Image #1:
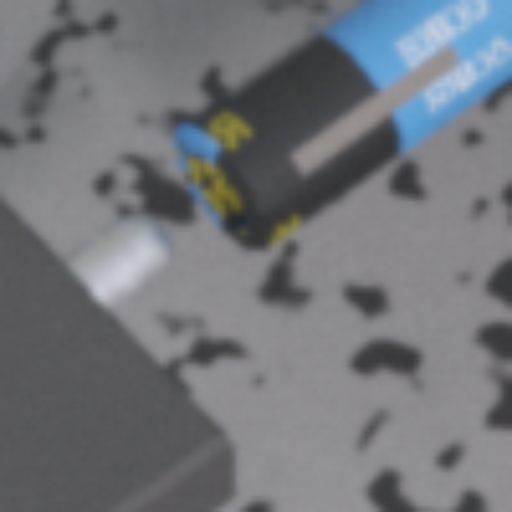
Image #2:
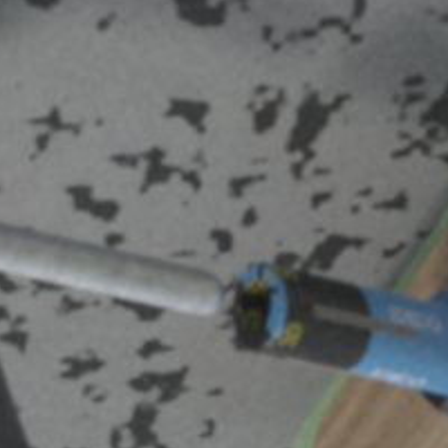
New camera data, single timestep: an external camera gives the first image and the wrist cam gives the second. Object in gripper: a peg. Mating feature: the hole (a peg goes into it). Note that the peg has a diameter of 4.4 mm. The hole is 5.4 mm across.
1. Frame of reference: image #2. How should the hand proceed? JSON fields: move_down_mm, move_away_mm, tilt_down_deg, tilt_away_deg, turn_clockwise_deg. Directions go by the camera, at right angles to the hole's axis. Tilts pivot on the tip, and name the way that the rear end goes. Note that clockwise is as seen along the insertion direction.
{"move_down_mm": 0.2, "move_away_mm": -0.2, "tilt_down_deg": 0, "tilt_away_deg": 0, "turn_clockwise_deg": 0}
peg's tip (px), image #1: (164, 232)
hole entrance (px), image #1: (217, 192)
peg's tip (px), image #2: (219, 296)
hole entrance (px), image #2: (255, 306)
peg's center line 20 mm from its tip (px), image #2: (36, 254)
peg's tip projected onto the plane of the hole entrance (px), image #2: (254, 304)
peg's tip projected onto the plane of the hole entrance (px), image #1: (217, 194)
